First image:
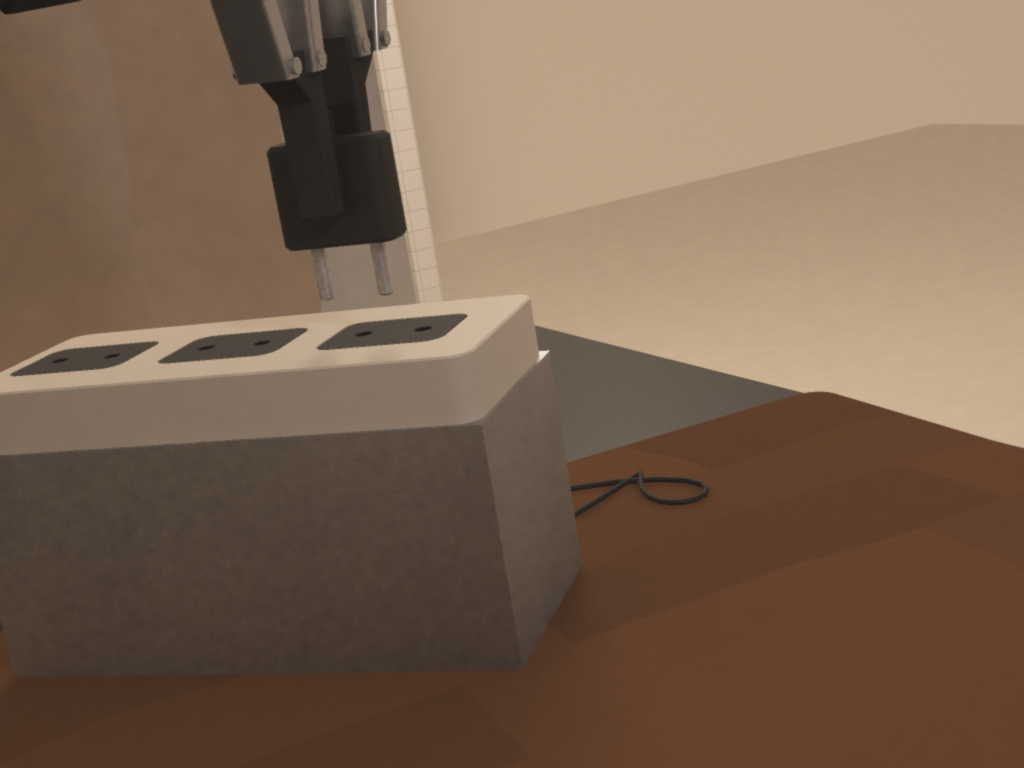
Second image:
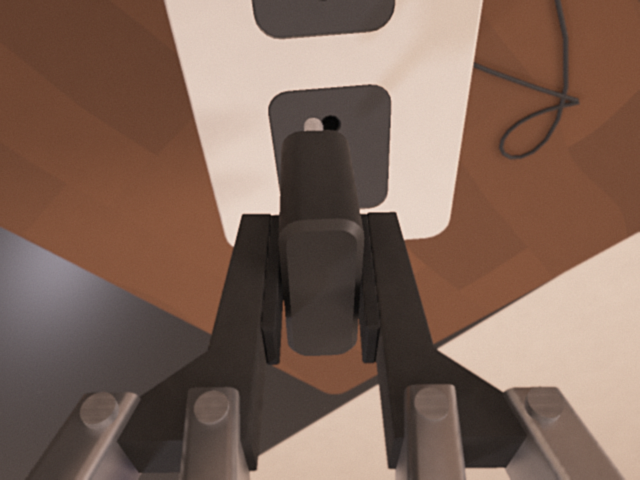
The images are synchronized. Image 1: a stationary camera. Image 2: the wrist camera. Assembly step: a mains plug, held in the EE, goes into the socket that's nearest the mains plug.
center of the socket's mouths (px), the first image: (392, 331)
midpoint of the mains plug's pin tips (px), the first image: (356, 296)
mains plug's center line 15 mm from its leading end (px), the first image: (347, 246)
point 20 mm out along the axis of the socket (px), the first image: (381, 265)
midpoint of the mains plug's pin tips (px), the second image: (313, 159)
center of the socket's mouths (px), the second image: (332, 155)
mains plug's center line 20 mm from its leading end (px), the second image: (316, 209)
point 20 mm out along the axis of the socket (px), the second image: (337, 199)
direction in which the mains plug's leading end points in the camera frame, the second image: [-0.04, -0.67, 0.74]
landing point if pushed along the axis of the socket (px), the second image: (312, 134)
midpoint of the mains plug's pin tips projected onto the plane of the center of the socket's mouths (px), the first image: (364, 337)
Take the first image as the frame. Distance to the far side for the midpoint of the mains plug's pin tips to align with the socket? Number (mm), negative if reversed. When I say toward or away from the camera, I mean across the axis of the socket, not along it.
1.9
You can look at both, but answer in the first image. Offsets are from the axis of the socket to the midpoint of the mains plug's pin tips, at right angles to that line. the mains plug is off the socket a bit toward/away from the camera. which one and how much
toward, 1.9 mm
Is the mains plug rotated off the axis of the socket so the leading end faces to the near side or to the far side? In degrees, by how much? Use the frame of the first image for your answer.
0.1 degrees to the far side
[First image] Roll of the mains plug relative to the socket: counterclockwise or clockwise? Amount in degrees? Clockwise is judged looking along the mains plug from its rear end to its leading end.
3.0 degrees clockwise
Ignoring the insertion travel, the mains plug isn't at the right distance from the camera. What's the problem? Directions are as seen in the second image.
It's too close to the camera.
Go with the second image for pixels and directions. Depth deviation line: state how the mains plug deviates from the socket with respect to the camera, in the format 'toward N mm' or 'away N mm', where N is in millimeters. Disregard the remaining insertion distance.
toward 7.2 mm
